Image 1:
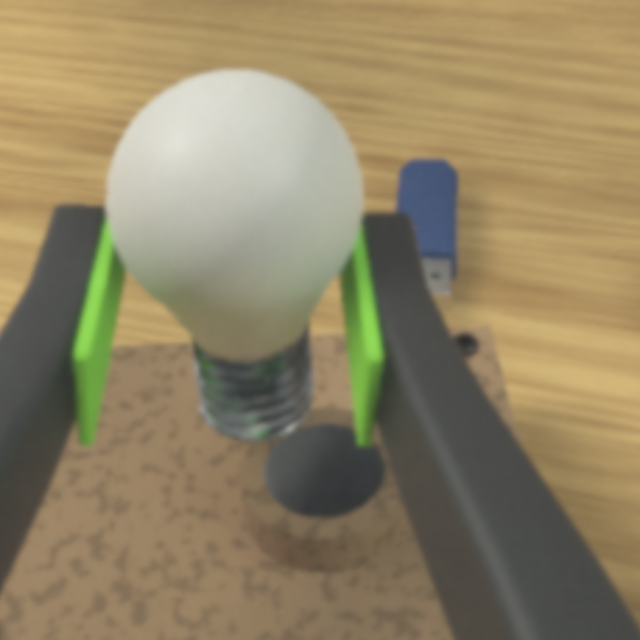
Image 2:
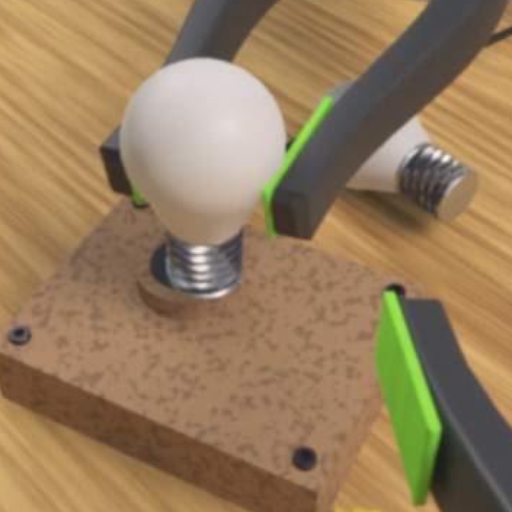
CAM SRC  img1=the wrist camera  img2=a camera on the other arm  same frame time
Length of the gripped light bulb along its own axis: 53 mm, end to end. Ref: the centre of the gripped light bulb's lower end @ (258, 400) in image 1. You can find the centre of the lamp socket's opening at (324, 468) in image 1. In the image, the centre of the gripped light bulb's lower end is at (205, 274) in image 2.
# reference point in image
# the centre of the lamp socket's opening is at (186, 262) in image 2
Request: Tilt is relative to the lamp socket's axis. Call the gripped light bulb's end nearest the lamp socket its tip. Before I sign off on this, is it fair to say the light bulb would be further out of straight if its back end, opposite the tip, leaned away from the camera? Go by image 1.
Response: No

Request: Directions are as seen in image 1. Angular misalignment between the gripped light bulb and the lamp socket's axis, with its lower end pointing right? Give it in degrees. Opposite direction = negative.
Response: 1

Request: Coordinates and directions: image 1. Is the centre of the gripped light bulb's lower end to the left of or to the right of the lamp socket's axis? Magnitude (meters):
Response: Left, 0.0090 m

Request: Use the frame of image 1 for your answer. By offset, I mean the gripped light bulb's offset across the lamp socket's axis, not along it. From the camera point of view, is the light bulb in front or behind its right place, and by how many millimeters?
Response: Behind, 7.3 mm
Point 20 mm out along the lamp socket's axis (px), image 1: (319, 362)
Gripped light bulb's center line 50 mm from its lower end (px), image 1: (227, 110)
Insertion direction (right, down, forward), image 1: [0.02, 0.88, 0.48]
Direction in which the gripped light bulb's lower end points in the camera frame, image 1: [0.02, 0.85, 0.53]
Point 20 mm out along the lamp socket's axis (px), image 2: (181, 200)
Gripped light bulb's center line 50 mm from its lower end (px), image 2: (202, 86)
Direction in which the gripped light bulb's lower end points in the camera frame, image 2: [-0.05, 0.76, 0.65]
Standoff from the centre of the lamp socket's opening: 0.0072 m
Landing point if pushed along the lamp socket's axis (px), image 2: (206, 295)
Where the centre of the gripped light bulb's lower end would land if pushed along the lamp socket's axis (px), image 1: (261, 436)

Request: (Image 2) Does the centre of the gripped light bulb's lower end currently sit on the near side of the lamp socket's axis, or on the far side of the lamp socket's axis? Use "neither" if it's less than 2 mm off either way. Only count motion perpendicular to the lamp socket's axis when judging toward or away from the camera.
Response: Near side

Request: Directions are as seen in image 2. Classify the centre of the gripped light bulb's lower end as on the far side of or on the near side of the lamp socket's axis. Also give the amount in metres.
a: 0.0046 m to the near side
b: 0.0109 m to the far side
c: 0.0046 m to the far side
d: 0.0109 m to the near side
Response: d

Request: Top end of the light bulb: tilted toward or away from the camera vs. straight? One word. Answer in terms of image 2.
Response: away
